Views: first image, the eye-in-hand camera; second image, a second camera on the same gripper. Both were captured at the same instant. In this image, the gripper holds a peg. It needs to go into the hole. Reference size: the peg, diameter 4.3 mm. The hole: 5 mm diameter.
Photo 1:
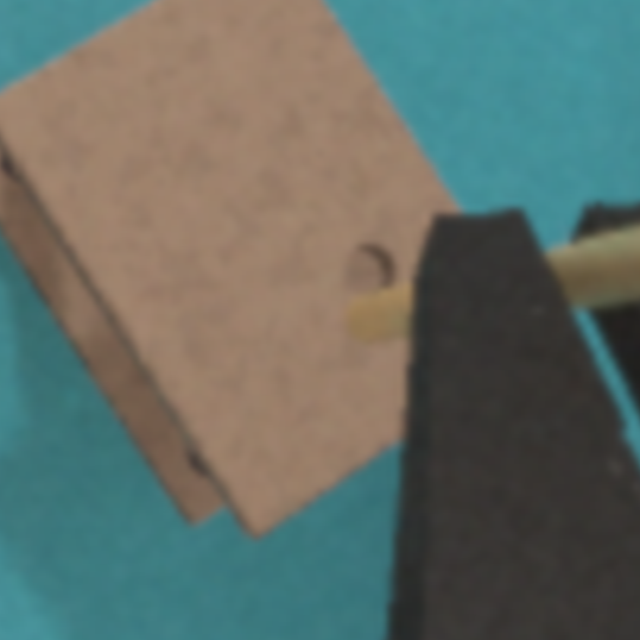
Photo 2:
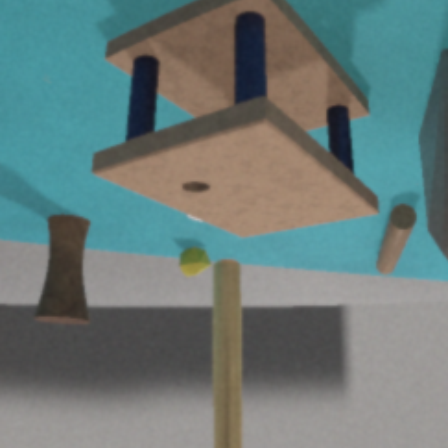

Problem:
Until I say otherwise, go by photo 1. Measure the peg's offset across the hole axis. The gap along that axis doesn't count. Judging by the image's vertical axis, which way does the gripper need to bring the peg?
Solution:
Up
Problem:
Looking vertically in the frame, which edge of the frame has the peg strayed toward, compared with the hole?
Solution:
The bottom edge
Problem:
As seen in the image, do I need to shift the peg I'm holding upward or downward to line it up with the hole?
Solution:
upward
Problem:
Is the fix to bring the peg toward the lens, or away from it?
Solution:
Away from the lens, 6.4 mm.
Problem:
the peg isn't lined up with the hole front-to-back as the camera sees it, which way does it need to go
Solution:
back, away from the camera
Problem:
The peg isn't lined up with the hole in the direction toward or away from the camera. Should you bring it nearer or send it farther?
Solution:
Farther
